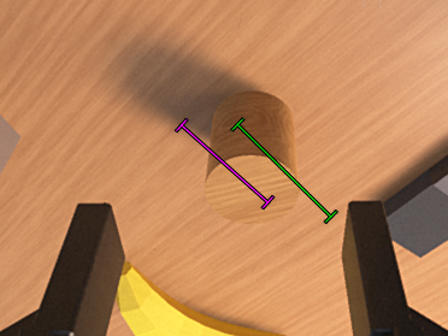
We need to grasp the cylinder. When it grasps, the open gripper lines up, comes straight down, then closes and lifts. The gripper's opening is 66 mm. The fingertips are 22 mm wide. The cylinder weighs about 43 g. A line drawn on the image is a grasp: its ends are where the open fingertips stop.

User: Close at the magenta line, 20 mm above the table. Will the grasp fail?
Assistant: No.
